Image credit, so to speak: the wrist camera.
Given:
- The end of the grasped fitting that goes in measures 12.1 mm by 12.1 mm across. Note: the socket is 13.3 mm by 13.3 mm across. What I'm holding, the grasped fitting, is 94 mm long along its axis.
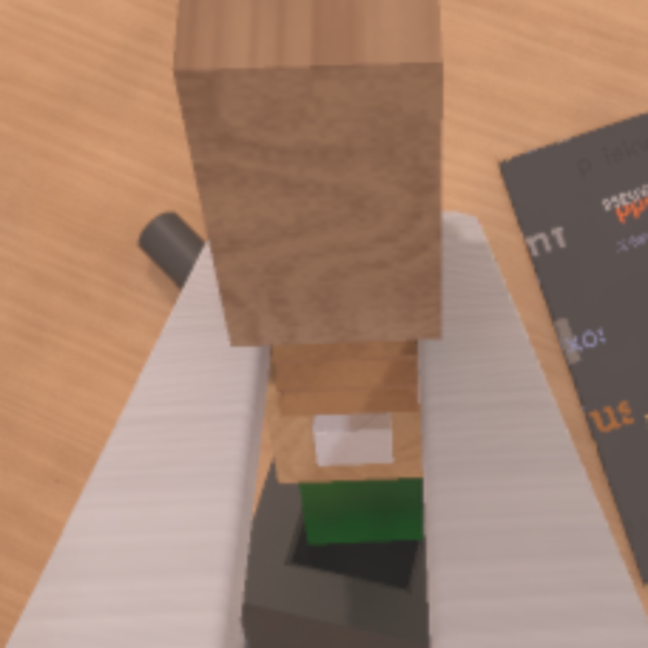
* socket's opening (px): (364, 517)
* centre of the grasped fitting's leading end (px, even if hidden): (365, 489)
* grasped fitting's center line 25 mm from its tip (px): (356, 381)
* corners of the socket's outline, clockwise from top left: (323, 451), (435, 475), (407, 587), (290, 561)
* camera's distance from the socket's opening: 18.2 cm
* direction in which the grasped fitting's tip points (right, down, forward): [-0.01, 0.63, 0.77]
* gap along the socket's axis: 7.5 mm
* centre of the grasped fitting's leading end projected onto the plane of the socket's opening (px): (367, 517)
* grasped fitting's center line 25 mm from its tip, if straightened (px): (355, 380)
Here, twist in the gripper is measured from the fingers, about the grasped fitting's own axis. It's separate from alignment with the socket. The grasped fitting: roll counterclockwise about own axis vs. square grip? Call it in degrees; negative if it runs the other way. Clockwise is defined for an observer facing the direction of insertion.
0
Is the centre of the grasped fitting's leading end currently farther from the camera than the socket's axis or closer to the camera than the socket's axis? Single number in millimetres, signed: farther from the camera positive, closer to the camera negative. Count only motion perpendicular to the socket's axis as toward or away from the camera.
-0.1
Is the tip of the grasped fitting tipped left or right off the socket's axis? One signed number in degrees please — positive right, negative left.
0
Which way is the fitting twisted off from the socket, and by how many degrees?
Counterclockwise, 16°
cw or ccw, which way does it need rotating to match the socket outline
cw
